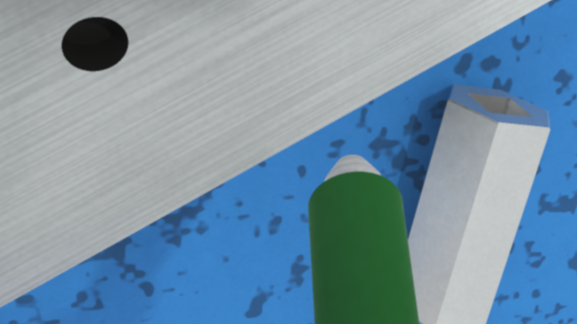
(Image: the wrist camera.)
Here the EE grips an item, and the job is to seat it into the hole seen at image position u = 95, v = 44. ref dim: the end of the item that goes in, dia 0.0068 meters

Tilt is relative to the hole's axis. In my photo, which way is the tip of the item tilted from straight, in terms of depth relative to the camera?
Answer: Away from the camera
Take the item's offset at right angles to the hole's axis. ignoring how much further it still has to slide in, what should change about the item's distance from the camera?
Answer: make it closer
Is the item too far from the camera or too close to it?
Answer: Too far from the camera, by 14 mm.
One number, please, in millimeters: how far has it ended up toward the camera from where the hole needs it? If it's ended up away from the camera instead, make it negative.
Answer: -14 mm
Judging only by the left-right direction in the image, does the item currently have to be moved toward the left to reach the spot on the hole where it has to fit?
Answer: Yes
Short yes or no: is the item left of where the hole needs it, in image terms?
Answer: No
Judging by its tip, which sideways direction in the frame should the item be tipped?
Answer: Left
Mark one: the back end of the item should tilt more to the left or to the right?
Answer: right
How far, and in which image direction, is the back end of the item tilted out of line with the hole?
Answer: 18.5° to the left
